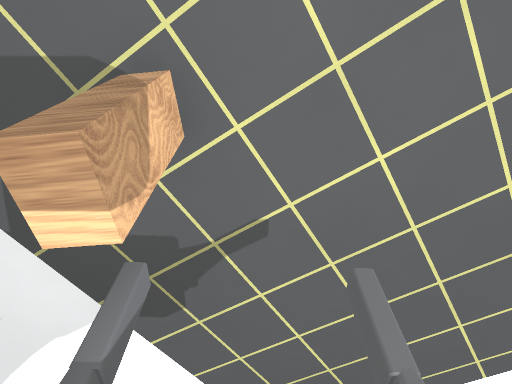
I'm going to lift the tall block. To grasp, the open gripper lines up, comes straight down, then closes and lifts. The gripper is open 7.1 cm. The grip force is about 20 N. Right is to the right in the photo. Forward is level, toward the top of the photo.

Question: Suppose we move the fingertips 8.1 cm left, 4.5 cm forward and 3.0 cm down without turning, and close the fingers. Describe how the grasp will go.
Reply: A finger hits the tall block on the way in.

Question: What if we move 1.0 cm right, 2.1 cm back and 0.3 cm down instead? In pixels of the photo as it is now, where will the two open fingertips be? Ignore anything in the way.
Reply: (184, 307) and (362, 311)

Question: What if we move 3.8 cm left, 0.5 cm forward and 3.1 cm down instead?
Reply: (82, 211) and (245, 216)

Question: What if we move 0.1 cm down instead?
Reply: (150, 272) and (347, 277)

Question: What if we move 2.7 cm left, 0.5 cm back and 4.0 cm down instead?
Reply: (119, 219) and (268, 223)

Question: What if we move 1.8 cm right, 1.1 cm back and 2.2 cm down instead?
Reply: (209, 255) and (371, 259)

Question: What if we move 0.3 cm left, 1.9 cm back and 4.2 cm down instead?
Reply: (175, 240) and (315, 243)

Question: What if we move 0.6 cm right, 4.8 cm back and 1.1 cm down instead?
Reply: (186, 331) and (338, 335)
